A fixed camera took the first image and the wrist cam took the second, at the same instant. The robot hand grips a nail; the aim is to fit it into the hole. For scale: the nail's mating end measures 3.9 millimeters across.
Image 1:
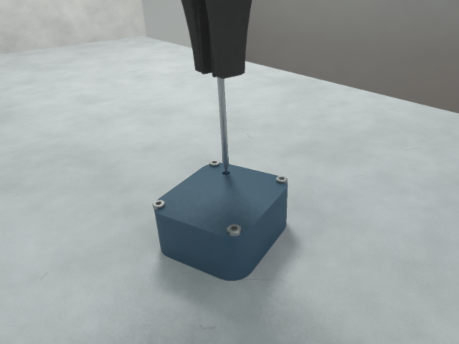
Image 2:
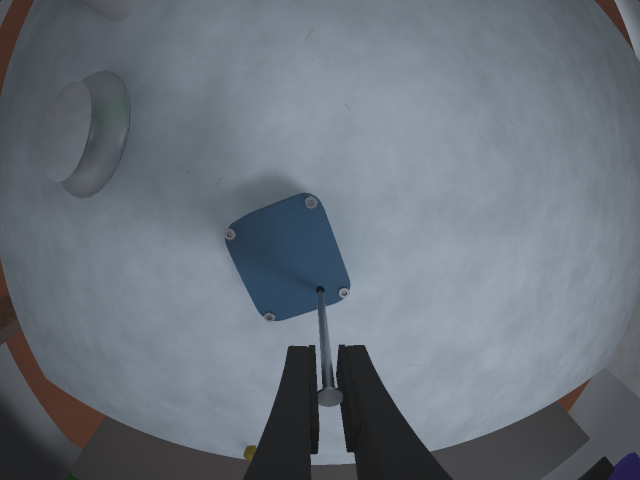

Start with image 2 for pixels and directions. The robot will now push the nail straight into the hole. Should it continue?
Yes. It's lined up and straight, so push it straight in.
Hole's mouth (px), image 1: (226, 173)
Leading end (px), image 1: (226, 172)
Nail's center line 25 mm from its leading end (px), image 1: (224, 134)
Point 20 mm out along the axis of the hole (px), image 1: (224, 143)
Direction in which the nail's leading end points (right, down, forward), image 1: [0.05, 0.88, 0.48]
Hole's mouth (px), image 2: (320, 290)
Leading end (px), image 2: (320, 290)
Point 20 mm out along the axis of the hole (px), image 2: (321, 307)
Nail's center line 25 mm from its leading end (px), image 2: (322, 312)
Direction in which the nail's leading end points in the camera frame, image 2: [-0.03, -0.23, 0.97]
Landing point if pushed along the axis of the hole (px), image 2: (320, 290)
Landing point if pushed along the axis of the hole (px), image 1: (226, 172)

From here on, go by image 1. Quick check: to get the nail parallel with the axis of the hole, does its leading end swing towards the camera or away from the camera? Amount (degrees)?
1° towards

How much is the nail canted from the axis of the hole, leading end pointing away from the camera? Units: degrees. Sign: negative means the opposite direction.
1
